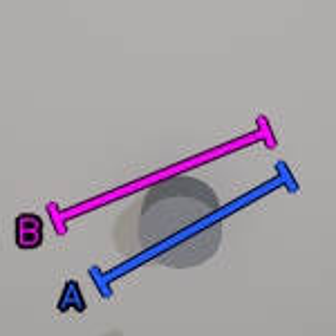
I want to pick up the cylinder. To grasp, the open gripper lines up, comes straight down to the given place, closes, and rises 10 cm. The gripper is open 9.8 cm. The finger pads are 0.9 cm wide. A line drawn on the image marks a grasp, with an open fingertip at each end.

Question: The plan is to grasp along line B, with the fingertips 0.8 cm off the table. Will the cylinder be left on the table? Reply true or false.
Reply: true
